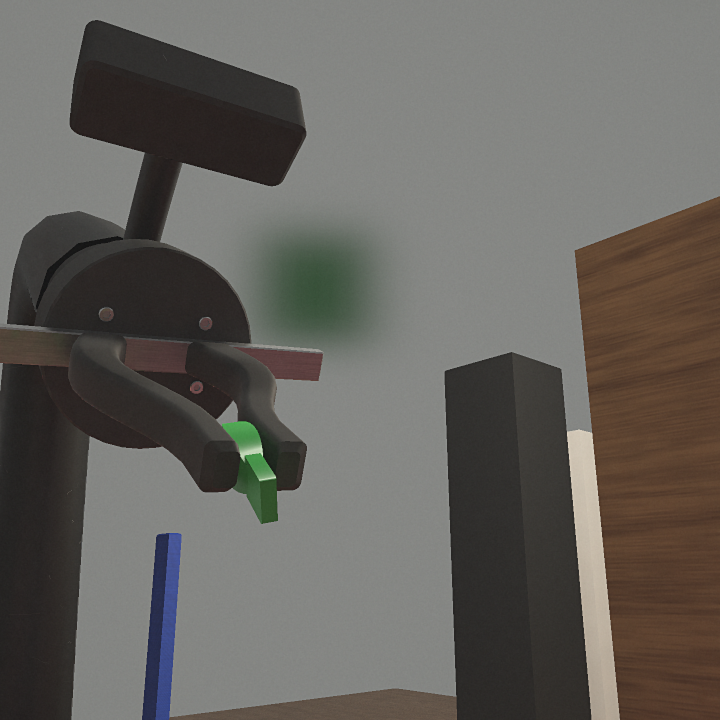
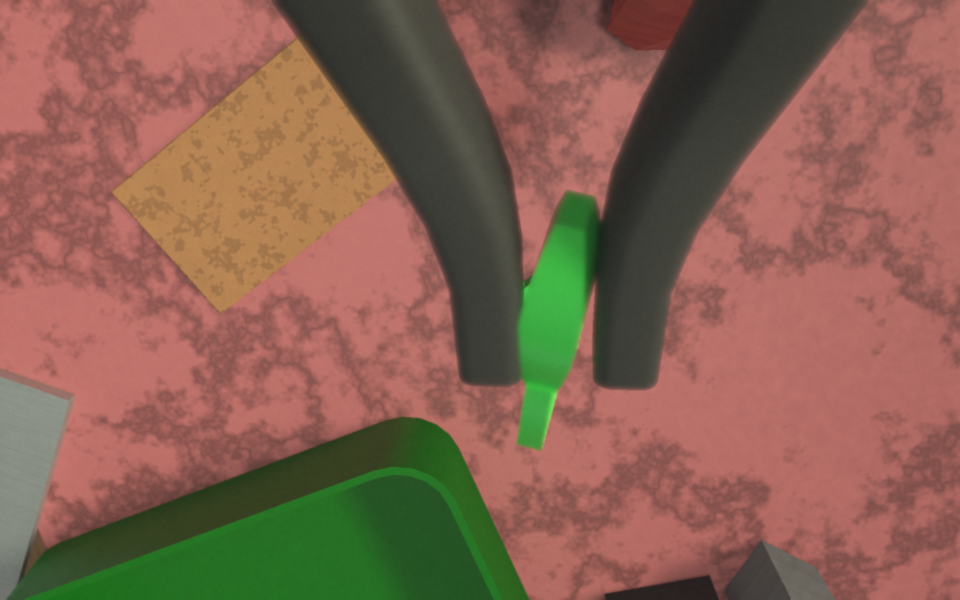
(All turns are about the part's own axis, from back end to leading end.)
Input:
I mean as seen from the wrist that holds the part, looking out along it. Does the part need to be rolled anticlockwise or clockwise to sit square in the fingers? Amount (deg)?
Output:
Anticlockwise, 11.5 deg

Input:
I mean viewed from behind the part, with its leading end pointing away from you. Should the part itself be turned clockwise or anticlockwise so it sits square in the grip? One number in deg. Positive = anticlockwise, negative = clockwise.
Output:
+11.5

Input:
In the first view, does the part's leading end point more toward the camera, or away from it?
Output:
Toward

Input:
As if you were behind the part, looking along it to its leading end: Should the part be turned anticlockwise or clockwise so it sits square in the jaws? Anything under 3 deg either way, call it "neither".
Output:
Anticlockwise
